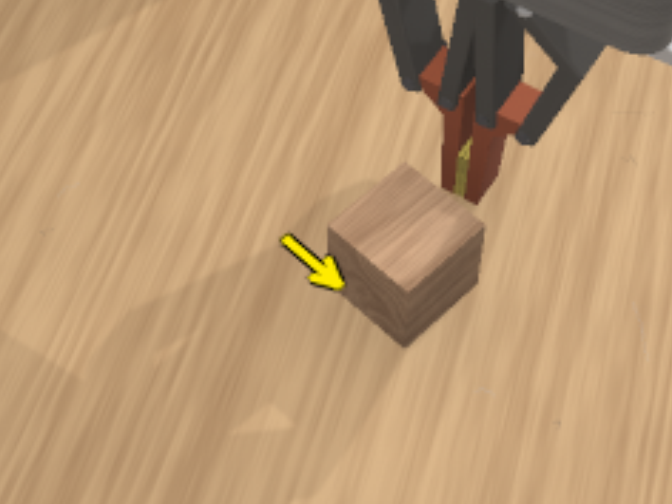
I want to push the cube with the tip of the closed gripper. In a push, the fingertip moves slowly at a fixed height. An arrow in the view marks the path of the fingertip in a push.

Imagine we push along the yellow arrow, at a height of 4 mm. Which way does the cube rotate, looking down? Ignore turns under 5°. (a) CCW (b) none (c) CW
a
